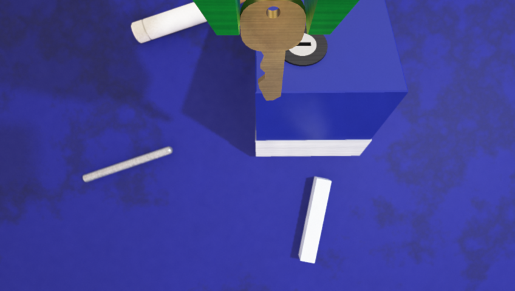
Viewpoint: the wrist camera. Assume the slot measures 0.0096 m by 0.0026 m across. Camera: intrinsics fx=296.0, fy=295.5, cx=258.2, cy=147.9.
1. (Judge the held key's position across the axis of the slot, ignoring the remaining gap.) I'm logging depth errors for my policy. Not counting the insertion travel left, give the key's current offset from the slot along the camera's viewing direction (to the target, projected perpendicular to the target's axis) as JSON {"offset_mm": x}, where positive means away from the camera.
{"offset_mm": -43.1}

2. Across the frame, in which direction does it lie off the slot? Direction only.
left

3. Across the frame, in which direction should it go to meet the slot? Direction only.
right

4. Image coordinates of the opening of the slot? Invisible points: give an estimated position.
[301, 44]

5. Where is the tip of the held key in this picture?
[269, 98]

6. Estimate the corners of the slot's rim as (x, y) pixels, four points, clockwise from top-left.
[292, 42], [310, 42], [311, 46], [292, 46]

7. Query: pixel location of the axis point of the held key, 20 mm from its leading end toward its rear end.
[270, 65]

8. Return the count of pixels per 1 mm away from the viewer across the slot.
1.5

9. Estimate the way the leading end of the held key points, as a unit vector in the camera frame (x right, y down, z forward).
[0.01, 0.41, 0.91]

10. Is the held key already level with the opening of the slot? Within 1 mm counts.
no

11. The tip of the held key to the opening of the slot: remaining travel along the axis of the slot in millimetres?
13.0 mm

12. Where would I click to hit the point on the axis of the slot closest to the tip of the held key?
[305, 24]

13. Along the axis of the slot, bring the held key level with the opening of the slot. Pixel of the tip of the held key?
[268, 114]

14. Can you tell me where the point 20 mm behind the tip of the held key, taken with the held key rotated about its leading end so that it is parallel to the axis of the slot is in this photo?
[271, 66]
